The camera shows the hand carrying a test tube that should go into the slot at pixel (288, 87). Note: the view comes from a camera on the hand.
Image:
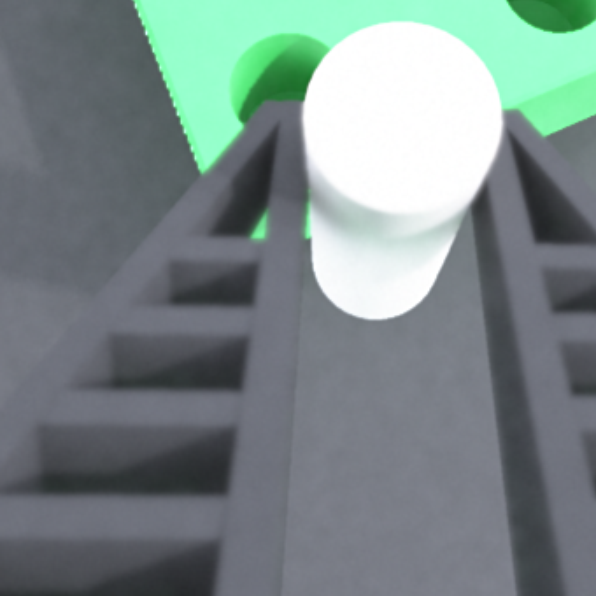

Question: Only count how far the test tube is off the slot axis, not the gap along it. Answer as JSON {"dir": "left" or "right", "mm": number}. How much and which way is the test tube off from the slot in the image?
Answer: {"dir": "right", "mm": 11.5}

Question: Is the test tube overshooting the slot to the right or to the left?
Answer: right

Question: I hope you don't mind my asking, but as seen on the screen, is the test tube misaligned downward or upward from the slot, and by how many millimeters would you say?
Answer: Downward, 24.2 mm
